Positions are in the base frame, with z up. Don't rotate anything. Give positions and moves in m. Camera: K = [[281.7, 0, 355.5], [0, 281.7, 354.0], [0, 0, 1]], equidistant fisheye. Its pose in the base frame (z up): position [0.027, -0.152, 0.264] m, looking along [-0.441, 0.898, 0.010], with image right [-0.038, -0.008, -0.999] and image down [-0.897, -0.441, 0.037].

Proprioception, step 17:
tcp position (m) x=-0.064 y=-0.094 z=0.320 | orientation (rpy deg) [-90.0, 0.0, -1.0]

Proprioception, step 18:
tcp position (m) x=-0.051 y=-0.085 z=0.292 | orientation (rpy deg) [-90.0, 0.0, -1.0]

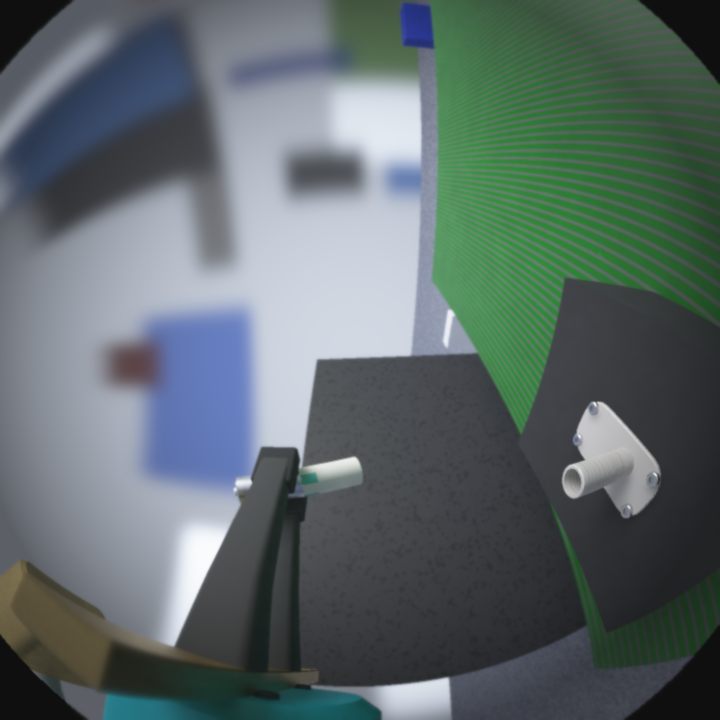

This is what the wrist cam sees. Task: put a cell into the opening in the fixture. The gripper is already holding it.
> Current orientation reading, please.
[-90.0, 0.0, -1.0]

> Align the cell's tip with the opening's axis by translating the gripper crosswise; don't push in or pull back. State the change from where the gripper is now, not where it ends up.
x=-0.001 y=-0.021 z=0.000

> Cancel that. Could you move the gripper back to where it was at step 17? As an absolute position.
x=-0.064 y=-0.094 z=0.320

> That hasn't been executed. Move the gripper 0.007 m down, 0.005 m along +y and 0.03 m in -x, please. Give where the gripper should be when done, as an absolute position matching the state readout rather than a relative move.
x=-0.081 y=-0.080 z=0.285
